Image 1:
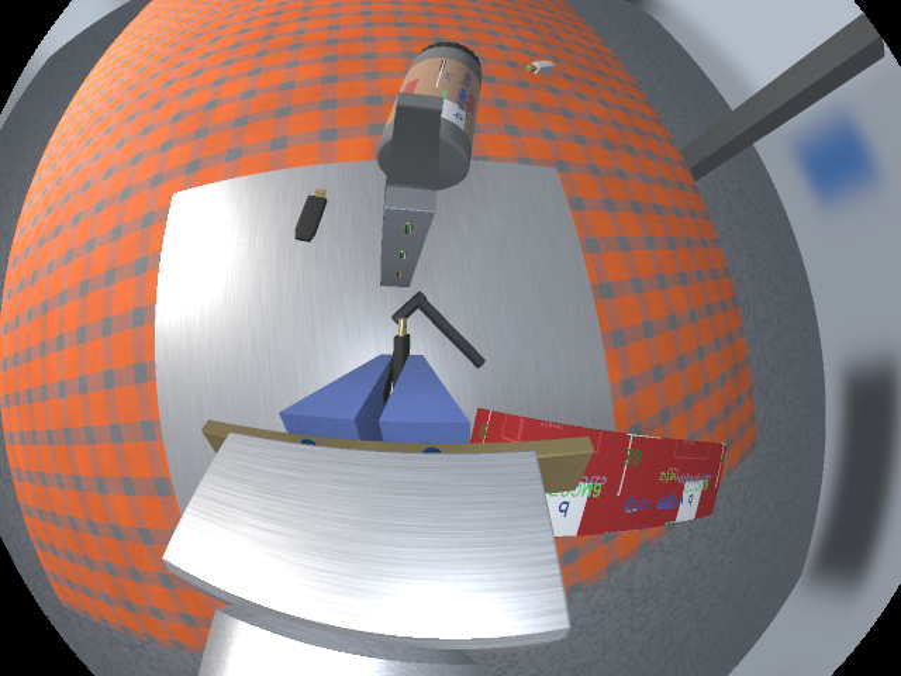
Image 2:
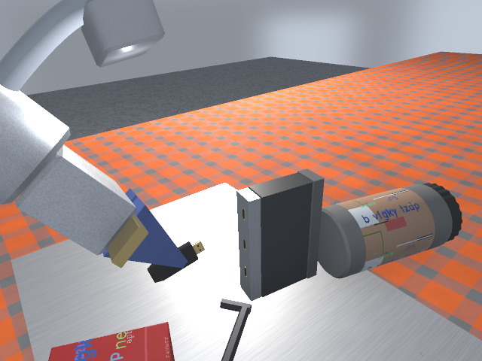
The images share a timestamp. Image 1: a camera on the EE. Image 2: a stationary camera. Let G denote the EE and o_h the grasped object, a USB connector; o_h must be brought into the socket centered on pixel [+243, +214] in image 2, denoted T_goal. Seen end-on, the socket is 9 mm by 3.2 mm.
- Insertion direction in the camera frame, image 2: [0.88, -0.23, 0.41]
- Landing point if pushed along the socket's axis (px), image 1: (406, 243)

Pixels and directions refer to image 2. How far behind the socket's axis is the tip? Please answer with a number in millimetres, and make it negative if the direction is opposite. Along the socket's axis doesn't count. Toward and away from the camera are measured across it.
8.5

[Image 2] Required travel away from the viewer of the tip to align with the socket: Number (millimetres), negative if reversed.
-8.5
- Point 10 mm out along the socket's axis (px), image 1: (407, 251)

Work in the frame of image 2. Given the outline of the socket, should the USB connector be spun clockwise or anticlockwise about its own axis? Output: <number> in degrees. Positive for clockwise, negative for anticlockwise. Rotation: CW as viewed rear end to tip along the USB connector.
14.0
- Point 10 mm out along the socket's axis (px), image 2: (231, 218)
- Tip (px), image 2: (202, 244)
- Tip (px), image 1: (402, 318)
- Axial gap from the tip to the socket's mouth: 33.6 mm
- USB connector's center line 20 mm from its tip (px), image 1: (401, 366)
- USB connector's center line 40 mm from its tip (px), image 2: (151, 275)
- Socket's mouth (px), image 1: (409, 228)

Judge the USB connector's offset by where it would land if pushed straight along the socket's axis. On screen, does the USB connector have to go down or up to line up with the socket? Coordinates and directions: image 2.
Up

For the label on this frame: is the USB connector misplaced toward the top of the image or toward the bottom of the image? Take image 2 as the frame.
Bottom

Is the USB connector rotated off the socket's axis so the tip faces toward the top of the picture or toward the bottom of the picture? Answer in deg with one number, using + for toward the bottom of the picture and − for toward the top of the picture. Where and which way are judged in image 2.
-12.4

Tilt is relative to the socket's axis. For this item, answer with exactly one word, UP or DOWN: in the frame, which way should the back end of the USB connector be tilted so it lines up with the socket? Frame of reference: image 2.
UP
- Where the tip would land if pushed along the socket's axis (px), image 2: (244, 230)

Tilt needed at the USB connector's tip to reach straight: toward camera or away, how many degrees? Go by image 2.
Away, 8.9°
